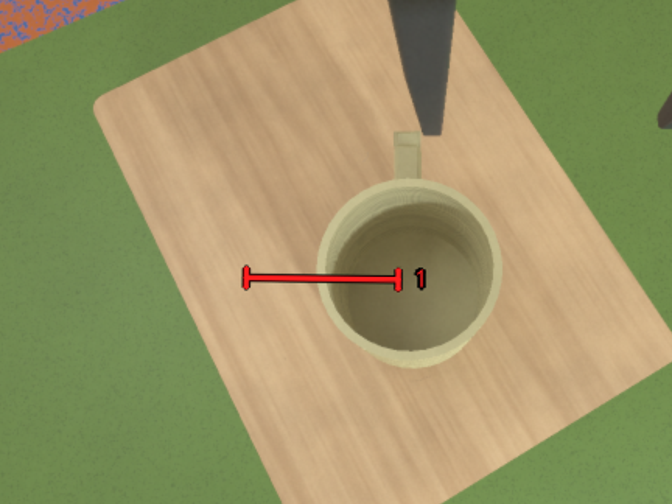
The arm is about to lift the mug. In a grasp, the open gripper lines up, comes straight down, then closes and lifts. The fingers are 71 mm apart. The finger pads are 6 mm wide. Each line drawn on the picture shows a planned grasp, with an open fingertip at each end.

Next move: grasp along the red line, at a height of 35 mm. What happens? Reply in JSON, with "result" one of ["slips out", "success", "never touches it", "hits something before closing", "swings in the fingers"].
{"result": "success"}
